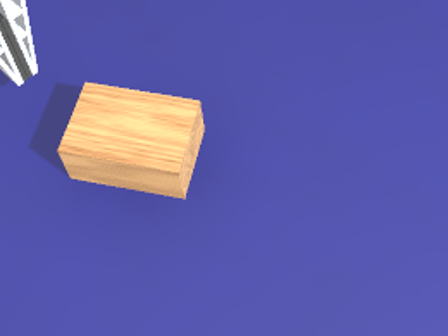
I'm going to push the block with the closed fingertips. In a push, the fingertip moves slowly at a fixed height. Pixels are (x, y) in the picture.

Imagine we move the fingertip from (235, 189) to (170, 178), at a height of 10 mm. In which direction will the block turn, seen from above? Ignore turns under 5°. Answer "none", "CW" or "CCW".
CW
